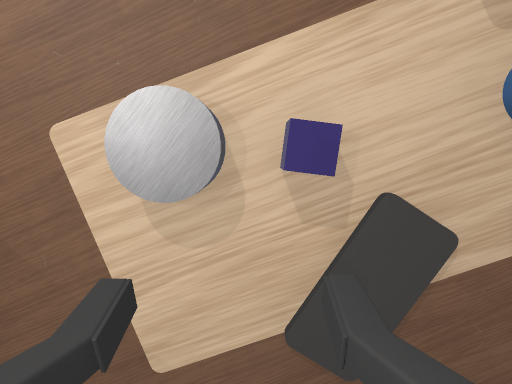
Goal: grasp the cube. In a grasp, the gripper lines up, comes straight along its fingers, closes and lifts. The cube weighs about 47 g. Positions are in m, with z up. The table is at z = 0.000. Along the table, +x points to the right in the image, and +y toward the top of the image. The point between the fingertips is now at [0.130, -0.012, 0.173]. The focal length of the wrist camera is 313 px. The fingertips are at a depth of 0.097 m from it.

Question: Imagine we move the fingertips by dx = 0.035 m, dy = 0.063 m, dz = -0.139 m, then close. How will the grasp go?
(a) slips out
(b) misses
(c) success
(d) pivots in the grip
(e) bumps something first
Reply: e

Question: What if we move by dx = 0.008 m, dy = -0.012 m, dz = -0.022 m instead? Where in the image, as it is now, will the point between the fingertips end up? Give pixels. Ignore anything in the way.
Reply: [255, 296]

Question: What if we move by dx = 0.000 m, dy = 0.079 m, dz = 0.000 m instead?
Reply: [225, 18]

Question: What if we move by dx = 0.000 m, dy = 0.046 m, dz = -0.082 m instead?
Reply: [241, 145]

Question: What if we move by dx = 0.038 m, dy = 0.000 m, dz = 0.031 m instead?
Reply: [396, 358]
